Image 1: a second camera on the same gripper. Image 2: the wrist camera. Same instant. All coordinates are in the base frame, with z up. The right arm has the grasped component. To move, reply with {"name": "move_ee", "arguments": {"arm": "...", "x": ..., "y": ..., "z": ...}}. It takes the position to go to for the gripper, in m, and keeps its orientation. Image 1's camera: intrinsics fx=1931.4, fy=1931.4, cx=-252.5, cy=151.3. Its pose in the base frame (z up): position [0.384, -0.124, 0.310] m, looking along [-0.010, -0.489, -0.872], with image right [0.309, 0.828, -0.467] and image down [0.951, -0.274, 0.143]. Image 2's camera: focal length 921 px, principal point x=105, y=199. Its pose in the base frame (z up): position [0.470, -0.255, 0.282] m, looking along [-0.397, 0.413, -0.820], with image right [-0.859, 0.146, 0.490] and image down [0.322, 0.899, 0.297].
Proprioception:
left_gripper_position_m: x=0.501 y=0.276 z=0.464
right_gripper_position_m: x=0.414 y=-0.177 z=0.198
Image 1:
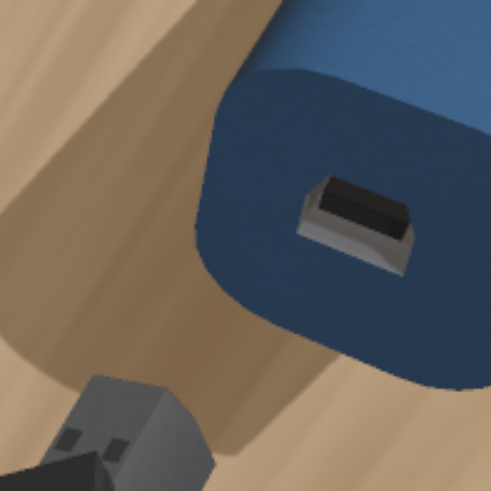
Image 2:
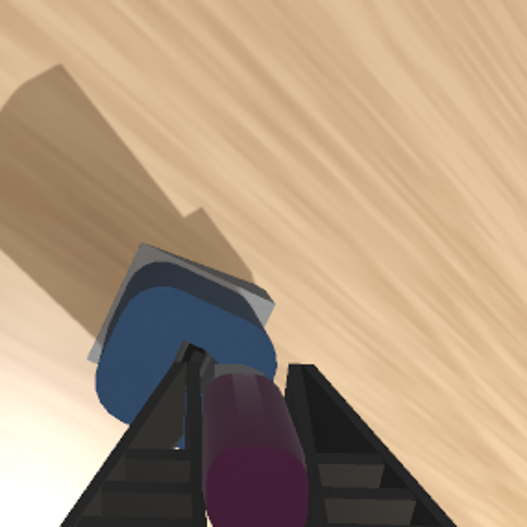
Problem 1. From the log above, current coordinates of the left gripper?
x=0.501 y=0.276 z=0.464
